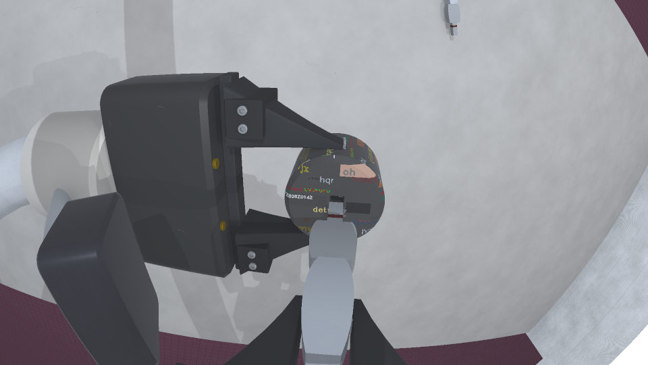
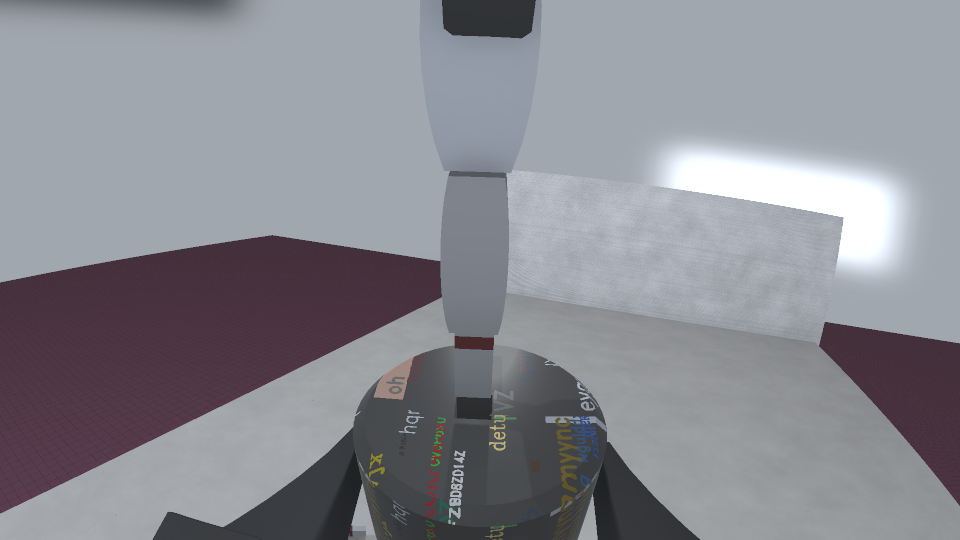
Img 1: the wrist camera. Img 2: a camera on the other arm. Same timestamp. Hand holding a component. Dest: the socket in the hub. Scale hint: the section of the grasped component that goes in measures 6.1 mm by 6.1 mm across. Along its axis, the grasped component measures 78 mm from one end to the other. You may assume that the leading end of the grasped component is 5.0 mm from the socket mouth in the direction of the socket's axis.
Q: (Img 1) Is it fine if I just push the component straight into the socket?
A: Yes. It's lined up and straight, so slide it straight in.
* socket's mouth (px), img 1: (336, 202)
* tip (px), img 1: (335, 207)
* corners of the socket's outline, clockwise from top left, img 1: (329, 195), (344, 196), (343, 209), (329, 208)
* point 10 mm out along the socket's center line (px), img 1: (335, 214)
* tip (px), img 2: (473, 386)
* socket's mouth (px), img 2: (473, 406)
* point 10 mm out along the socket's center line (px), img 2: (474, 363)
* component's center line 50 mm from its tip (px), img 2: (480, 87)
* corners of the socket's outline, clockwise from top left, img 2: (456, 393), (492, 394), (492, 419), (453, 418)
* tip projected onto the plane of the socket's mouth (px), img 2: (473, 406)
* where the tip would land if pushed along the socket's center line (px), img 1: (336, 202)
